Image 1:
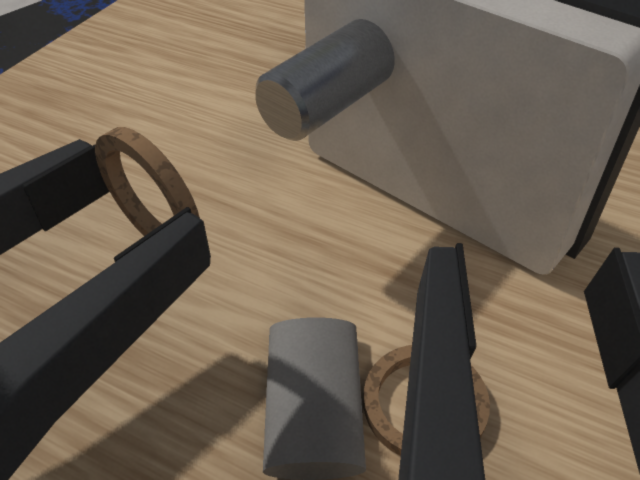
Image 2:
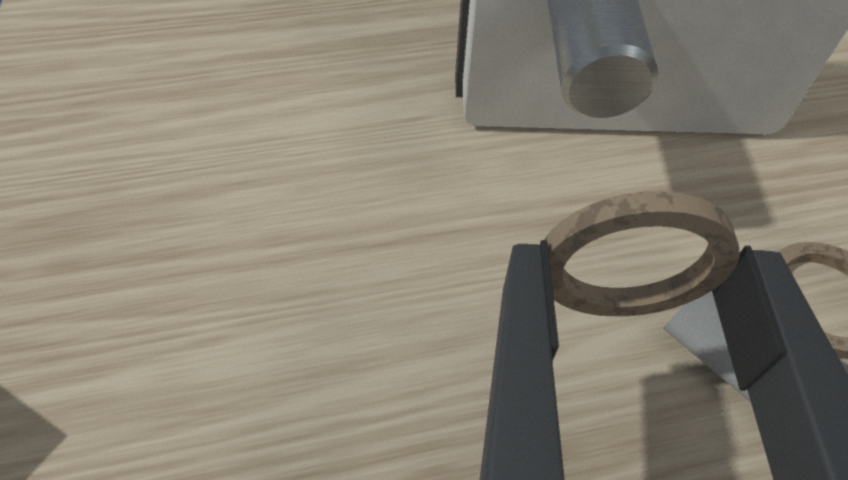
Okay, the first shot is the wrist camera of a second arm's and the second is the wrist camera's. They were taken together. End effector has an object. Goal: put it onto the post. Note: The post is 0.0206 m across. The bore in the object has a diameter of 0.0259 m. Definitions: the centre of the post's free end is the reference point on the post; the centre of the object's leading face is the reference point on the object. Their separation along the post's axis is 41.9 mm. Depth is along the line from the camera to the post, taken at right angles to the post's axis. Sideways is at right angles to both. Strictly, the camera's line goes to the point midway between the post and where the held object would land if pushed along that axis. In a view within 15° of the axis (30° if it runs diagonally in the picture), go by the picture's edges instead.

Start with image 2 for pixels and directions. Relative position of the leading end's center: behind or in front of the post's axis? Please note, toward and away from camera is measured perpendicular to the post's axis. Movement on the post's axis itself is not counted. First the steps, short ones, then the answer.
Image 2: leading end at (632, 250), post at (610, 88)
Image 1: leading end at (154, 188), post at (277, 110)
Let g be the gap along the axis, d the offset away from image 2's camera, and s the offset to the right in image 2
s ≈ -2.1 mm
In image 2 it looks 29.0 mm out along the axis: 0.68 g + 0.73 d + 0.01 s = 29.0
In image 1 it looks -0.2 mm across the axis (down is positive): 0.93 d + 0.37 s = -0.2
Solving: g = 42.0 mm, d = 0.6 mm
=> behind
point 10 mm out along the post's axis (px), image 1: (252, 126)
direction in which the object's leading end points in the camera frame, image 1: [0.65, -0.56, 0.52]
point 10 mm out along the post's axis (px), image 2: (617, 120)
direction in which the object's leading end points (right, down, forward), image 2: [0.02, -0.81, 0.58]
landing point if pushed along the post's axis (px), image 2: (600, 92)
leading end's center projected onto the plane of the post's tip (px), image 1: (273, 111)

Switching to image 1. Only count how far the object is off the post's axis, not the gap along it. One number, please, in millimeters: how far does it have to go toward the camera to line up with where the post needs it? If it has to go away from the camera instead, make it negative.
+2.2 mm

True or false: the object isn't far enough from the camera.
False
